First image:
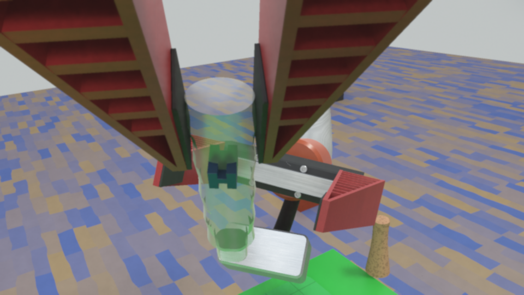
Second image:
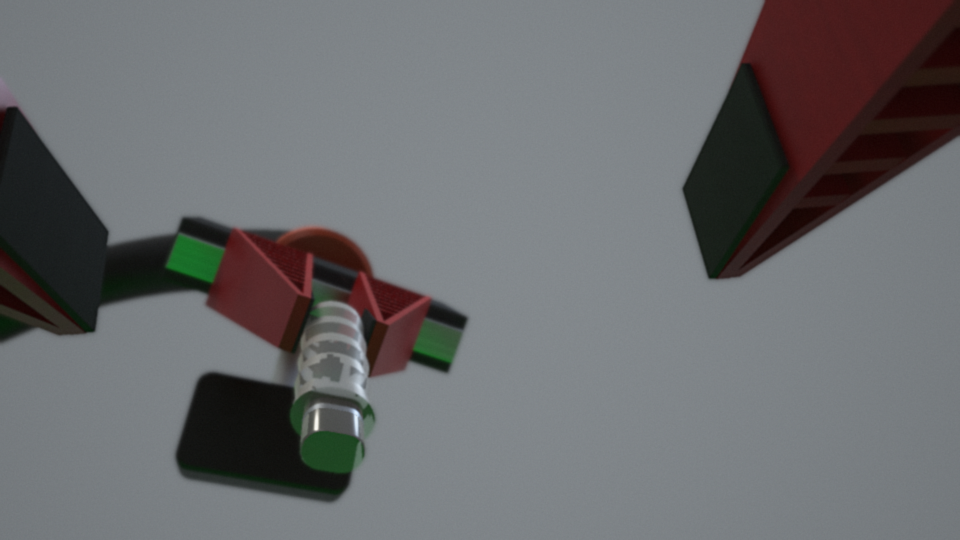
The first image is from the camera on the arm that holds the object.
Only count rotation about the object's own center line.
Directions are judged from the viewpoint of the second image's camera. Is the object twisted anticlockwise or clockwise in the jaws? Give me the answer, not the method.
anticlockwise
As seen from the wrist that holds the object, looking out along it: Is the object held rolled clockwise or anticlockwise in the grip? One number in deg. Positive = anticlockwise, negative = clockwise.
-7
